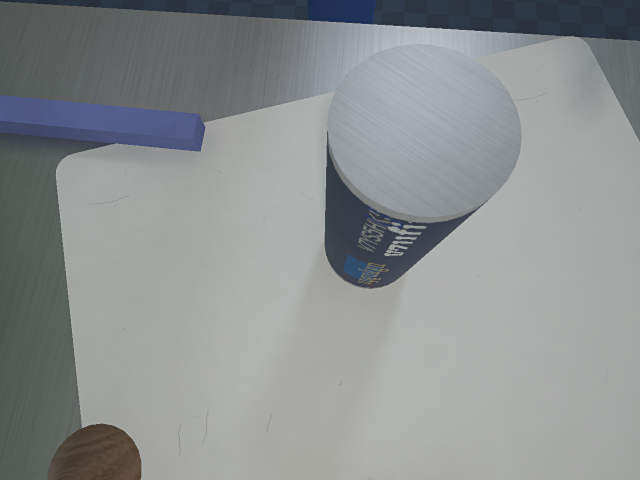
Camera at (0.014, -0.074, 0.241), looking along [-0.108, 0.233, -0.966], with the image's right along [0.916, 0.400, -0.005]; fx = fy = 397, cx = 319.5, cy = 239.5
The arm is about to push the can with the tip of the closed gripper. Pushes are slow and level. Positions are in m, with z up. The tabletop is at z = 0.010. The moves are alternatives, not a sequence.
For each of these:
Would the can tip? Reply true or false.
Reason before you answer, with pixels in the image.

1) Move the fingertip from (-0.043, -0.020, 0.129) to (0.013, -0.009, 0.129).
Center of mass: (386, 207)
Path: (225, 112) to (402, 146)
The push is 0.119 m up, and the edge of the base is 0.026 m past the center of mass.
Tipping takes table friction over about 0.2, and most tables have more.
Answer: true

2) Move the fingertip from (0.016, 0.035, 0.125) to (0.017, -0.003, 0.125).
Center of mass: (386, 207)
Path: (454, 48) to (417, 141)
The push is 0.115 m up, and the edge of the base is 0.026 m past the center of mass.
Tipping takes table friction over about 0.2, and most tables have more.
Answer: true
